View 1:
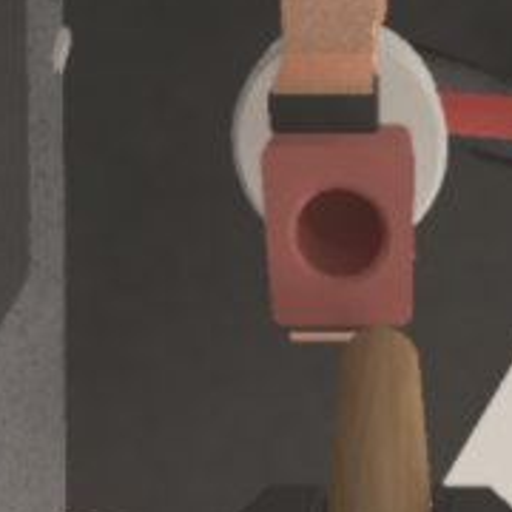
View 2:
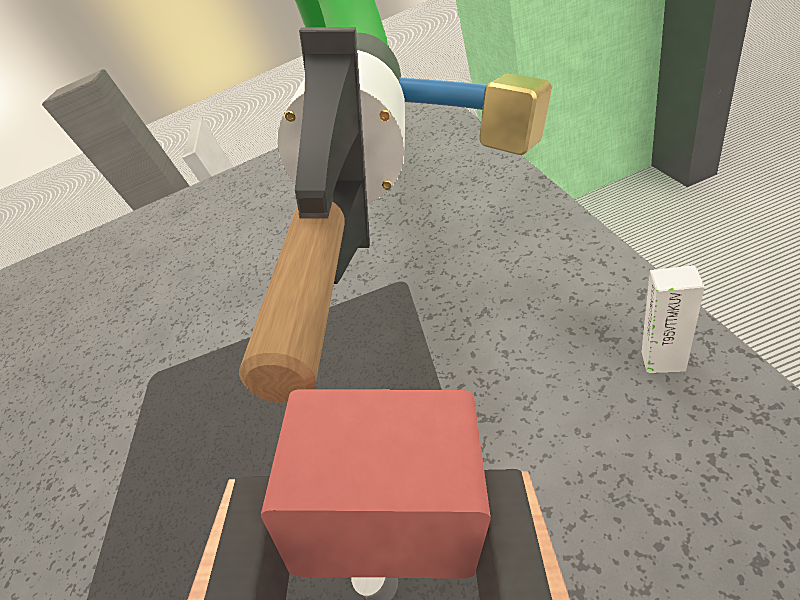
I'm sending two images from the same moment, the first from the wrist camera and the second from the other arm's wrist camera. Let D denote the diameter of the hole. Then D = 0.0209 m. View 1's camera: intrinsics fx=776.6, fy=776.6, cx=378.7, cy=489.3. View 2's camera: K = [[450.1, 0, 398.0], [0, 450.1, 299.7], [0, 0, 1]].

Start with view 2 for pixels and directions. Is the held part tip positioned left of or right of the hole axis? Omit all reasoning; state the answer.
Left
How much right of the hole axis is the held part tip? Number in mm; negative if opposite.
-29.2
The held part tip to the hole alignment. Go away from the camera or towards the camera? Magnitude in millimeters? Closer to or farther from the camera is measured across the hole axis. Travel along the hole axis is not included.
Away, 3.8 mm
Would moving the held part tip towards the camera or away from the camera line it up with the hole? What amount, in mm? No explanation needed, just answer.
Away, 3.8 mm
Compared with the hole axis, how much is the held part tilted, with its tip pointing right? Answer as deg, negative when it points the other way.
0
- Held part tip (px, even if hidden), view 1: (379, 359)
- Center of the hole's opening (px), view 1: (339, 236)
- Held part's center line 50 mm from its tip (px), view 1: (379, 473)
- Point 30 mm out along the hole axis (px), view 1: (332, 281)
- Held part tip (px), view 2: (276, 384)
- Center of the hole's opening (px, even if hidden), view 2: (389, 433)
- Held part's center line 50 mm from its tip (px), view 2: (308, 263)
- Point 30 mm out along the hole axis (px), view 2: (392, 343)
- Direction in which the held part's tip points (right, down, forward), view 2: [-0.01, 0.66, -0.75]
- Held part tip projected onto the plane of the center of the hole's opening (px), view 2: (269, 410)
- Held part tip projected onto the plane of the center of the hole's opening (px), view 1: (379, 346)
